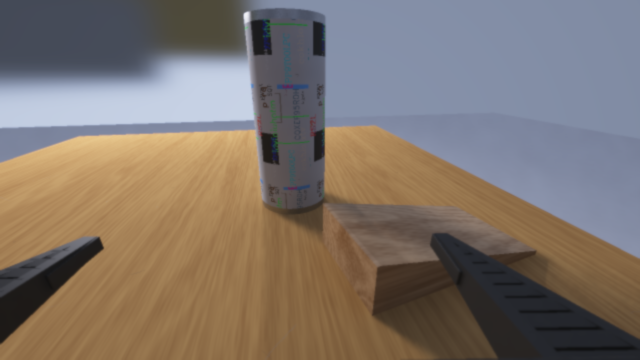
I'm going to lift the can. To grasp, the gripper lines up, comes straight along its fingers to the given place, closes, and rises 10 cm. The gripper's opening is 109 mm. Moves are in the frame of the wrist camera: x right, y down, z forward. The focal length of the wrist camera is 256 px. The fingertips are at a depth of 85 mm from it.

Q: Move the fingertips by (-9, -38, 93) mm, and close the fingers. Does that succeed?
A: No

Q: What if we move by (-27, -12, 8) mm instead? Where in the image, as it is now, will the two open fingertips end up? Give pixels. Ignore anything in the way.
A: (44, 202) and (346, 200)

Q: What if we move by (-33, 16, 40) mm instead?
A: (103, 255) and (328, 253)

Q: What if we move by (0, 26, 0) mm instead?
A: (102, 319) and (430, 315)
